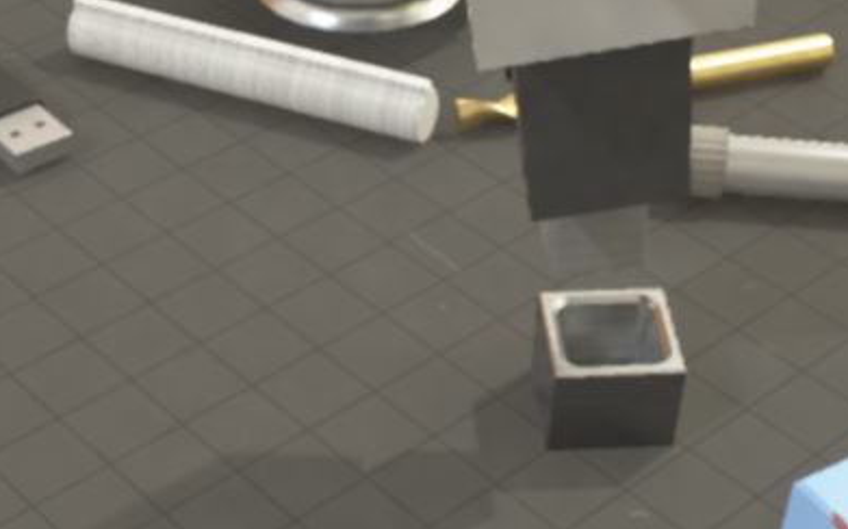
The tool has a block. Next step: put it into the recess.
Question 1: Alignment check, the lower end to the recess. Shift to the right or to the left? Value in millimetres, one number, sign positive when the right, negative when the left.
4.2
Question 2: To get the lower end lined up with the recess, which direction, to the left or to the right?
right
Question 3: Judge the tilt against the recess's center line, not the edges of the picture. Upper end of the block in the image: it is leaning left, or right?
left
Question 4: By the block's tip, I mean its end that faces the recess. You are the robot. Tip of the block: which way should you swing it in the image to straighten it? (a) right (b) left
b
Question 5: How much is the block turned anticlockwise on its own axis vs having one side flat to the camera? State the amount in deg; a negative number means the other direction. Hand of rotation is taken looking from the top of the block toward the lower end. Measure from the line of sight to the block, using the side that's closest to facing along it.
8
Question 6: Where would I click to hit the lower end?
[593, 245]
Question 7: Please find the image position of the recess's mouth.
[610, 329]
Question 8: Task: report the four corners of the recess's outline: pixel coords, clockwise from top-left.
[554, 300], [651, 296], [669, 360], [568, 363]
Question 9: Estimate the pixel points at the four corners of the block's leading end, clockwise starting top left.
[544, 225], [630, 214], [645, 266], [555, 277]
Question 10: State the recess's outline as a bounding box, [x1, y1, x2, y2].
[554, 296, 669, 363]
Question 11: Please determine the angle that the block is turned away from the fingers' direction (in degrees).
10
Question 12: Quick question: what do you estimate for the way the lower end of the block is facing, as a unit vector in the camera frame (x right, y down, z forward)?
[0.12, 0.69, 0.72]
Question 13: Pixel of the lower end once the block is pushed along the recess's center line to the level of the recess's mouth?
[583, 326]
